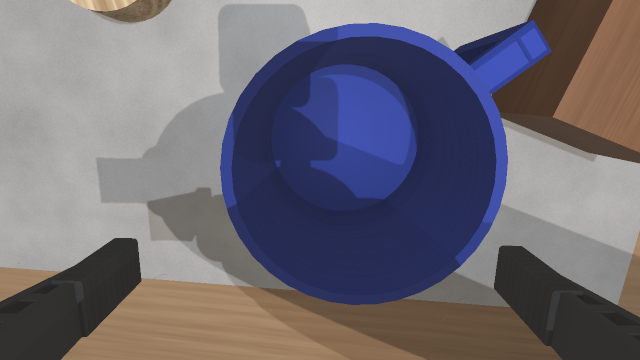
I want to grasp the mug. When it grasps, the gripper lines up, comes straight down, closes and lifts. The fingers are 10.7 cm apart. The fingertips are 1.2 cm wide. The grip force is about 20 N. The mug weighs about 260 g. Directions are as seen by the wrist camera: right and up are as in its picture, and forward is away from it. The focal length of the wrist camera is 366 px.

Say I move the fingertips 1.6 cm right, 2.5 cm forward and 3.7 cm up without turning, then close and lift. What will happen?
It's held firmly, and lifts cleanly.

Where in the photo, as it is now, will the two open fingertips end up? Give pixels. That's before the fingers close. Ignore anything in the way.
(217, 146) and (508, 152)

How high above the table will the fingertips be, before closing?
7.2 cm
